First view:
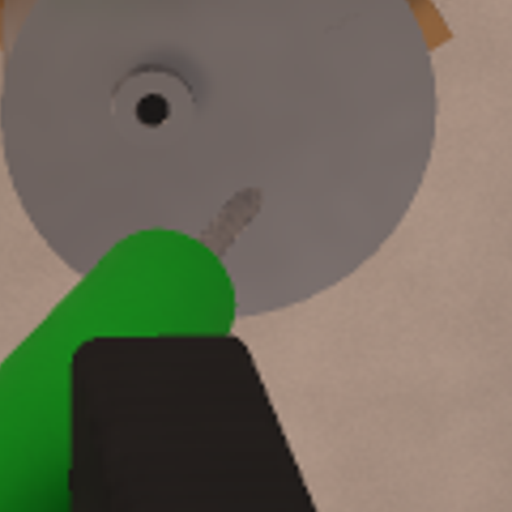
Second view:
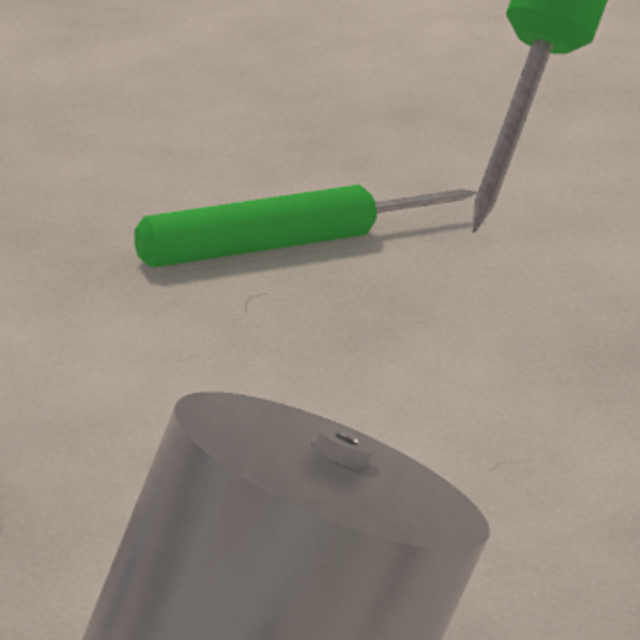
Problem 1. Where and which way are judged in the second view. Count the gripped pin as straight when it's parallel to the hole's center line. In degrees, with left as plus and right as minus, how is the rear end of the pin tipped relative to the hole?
+3.0°

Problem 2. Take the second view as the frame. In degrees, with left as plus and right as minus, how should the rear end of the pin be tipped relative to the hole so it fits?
-3.0°

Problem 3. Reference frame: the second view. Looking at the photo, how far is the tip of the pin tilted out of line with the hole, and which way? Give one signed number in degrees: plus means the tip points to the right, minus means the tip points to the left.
3.0°

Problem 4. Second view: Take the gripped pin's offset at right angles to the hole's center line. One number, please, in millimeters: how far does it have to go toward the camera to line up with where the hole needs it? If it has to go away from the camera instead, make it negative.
-6.2 mm

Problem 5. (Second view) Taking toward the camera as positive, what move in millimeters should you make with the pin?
-6.2 mm

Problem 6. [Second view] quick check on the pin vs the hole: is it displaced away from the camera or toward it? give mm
toward the camera, 6.2 mm

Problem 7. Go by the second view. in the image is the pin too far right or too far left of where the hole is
too far right

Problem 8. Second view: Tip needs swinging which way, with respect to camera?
Away from the camera.

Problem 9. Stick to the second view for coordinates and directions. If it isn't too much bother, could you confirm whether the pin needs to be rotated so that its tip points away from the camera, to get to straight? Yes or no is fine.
Yes

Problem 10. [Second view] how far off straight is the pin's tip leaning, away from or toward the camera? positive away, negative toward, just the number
-19.9°
